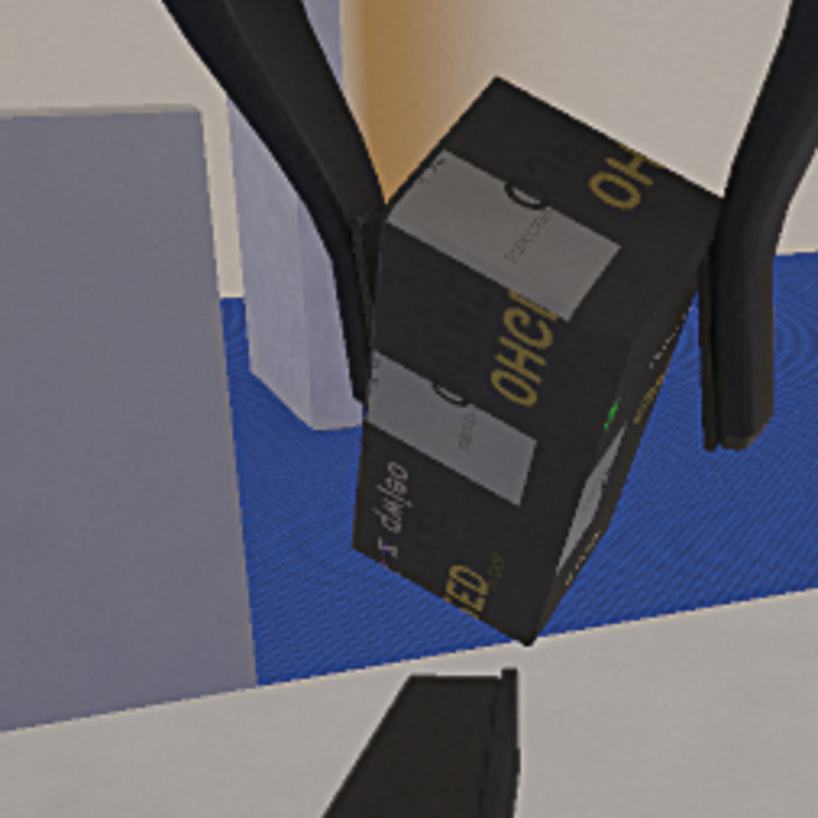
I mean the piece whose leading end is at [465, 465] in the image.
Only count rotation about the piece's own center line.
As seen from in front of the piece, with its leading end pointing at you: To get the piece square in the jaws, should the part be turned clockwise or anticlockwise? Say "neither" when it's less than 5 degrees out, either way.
anticlockwise
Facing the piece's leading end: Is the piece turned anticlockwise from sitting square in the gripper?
no
